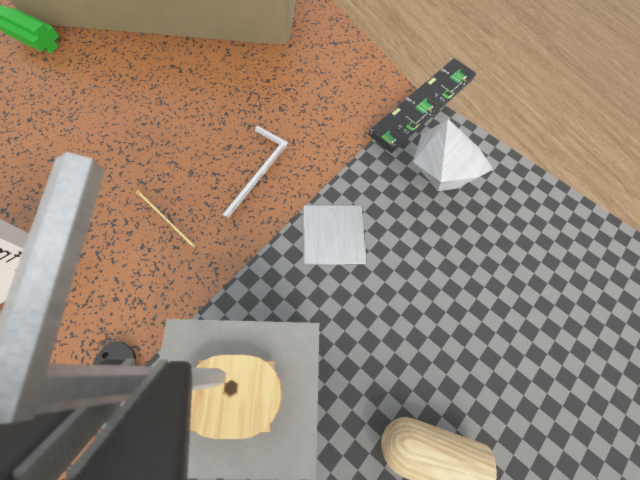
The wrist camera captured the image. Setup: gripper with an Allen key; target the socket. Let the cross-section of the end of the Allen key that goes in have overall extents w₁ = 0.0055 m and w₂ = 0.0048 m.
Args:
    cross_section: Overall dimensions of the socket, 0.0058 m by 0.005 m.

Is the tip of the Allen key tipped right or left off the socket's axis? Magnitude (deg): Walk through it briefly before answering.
Tip at [218, 377]
50 mm back along its center line: [143, 382]
If it were straight, that would be at [156, 381]
The difference has a component of 13.0 px left
At about 5.57 px/mm, that's 13.0 / 5.57 = 2.3 mm
Its tail end leans asin(2.3 / 50) = 3° that way, so its tip points right
Answer: 3° right
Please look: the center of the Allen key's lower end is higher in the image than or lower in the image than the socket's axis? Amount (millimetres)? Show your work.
Tip at [218, 377], socket at [230, 387]
Gap along the axis ≈ 20.8 mm
Pushed straight in, it lands at [231, 376]
Its miss has a component of 11.1 px up in the image
Scale that way ≈ 2.9 px/mm
Offset = 11.1 / 2.9 = 3.8 mm
Answer: 3.8 mm higher
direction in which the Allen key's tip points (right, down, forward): [0.00, 0.36, 0.93]
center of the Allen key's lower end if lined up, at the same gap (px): [217, 390]
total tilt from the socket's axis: 3°
